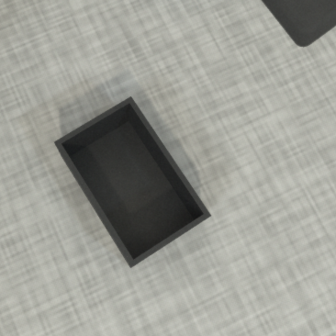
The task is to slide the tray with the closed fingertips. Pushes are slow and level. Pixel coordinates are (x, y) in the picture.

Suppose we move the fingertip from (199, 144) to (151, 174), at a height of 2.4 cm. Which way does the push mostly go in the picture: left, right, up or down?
left

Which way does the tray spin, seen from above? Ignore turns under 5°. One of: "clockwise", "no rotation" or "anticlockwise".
no rotation
